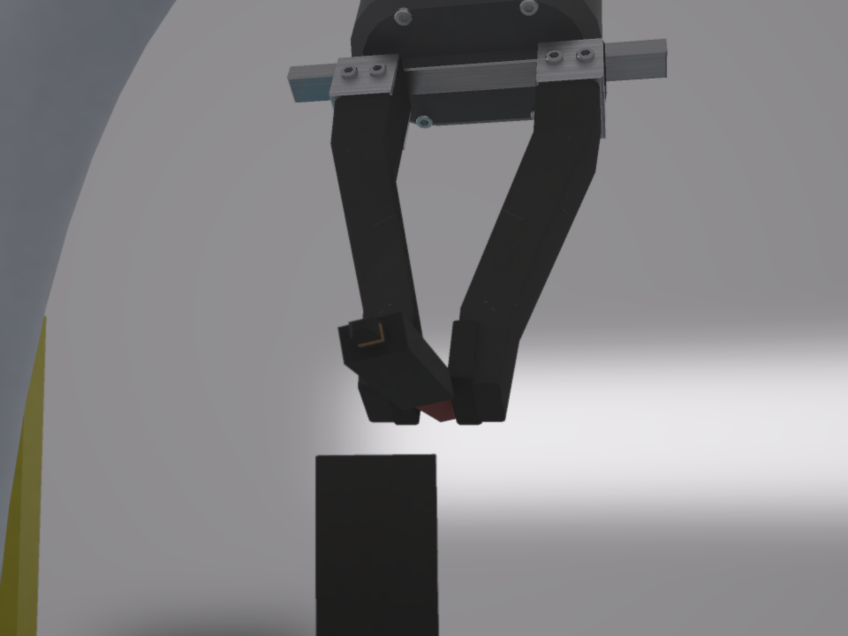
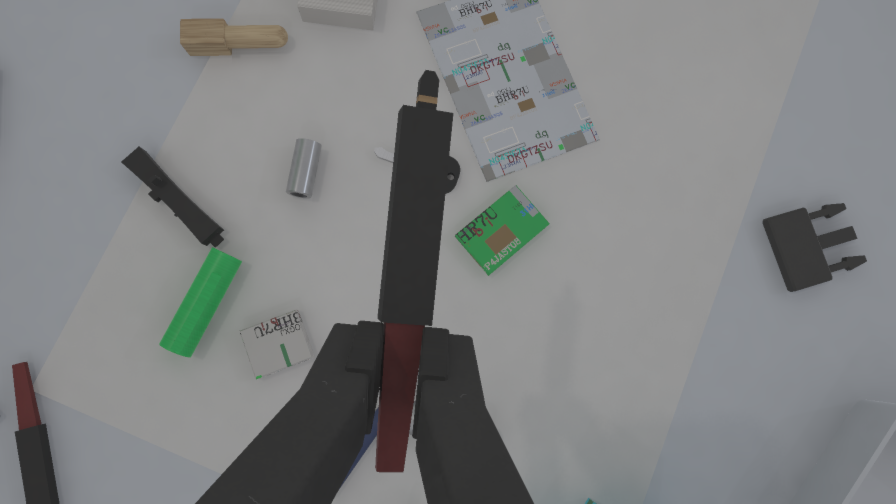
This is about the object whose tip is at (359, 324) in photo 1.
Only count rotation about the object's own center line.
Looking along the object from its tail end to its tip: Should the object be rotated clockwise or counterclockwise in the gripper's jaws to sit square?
counterclockwise
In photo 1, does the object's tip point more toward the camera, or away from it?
toward
